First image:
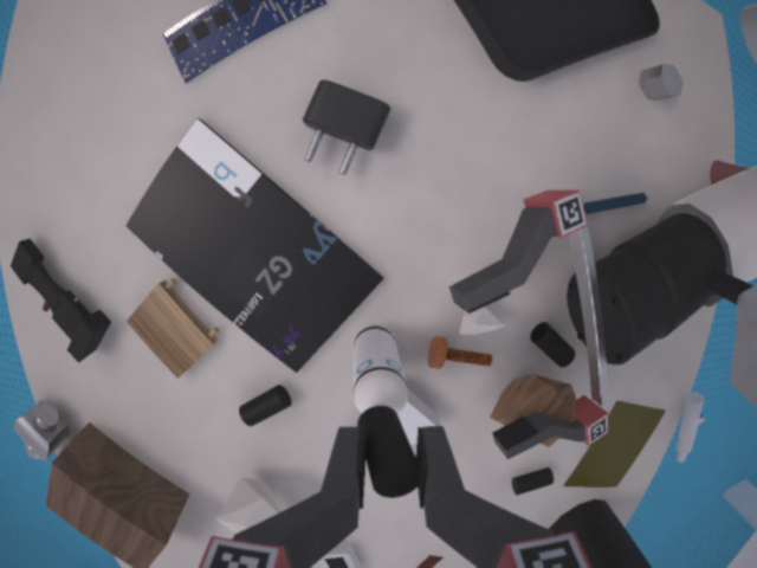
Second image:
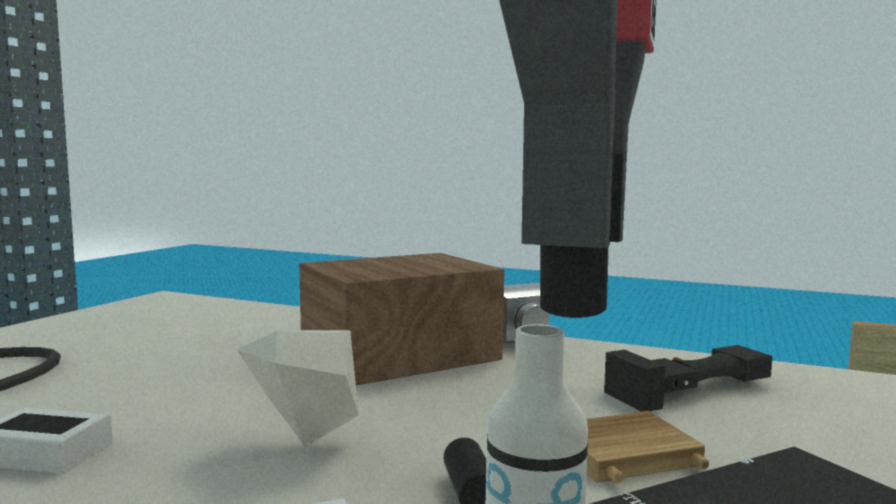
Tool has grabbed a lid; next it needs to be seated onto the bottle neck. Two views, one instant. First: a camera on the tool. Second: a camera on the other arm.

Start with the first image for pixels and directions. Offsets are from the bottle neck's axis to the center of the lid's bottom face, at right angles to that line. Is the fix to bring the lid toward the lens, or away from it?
Away from the lens, 7.3 mm.
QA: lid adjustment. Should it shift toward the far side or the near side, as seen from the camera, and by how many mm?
Far side, 7.3 mm
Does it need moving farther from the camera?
Yes.
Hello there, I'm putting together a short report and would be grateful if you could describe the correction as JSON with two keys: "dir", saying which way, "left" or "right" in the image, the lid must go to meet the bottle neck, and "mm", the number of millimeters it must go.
{"dir": "right", "mm": 2.3}
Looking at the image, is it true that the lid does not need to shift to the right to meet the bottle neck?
No
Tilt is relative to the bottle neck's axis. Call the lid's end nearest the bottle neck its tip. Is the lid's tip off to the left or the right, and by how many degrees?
The left, 7°
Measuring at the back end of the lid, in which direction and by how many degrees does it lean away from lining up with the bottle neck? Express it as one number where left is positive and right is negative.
-7°
